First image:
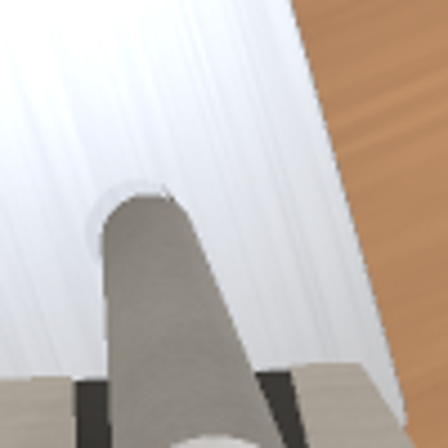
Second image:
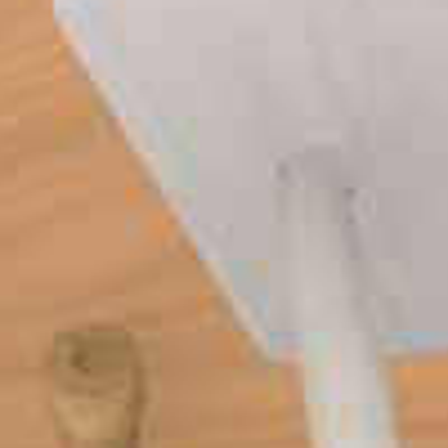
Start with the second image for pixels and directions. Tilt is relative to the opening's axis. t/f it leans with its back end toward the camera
false
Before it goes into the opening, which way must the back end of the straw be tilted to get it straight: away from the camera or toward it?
The back end must be tilted 3° toward the camera.
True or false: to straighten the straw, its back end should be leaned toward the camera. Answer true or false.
true
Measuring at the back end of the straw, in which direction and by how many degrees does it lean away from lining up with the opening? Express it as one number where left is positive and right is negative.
-20°
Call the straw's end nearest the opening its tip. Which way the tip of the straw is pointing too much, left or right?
It points too much to the left.
